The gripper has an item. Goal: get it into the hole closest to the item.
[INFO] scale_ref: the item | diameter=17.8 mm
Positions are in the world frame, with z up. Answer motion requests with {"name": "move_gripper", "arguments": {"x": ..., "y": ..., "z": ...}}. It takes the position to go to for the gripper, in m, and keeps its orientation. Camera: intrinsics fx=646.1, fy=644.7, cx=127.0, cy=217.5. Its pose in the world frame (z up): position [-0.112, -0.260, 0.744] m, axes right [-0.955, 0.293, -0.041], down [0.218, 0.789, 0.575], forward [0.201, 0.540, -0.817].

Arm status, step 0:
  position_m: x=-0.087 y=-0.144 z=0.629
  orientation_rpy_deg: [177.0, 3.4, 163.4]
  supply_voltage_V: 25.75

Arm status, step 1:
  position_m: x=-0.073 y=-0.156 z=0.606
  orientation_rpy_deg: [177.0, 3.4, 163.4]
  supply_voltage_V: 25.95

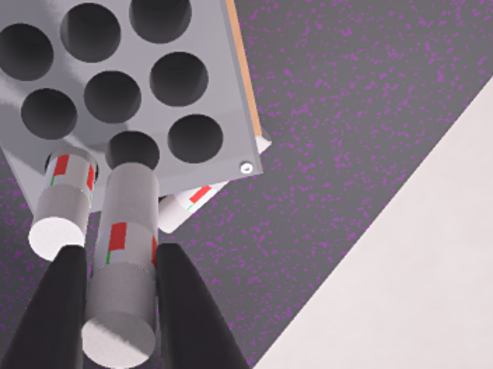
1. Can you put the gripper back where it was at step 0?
{"name": "move_gripper", "arguments": {"x": -0.087, "y": -0.144, "z": 0.629}}
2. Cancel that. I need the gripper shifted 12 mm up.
{"name": "move_gripper", "arguments": {"x": -0.073, "y": -0.156, "z": 0.618}}
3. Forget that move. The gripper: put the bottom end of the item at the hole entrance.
{"name": "move_gripper", "arguments": {"x": -0.072, "y": -0.156, "z": 0.585}}
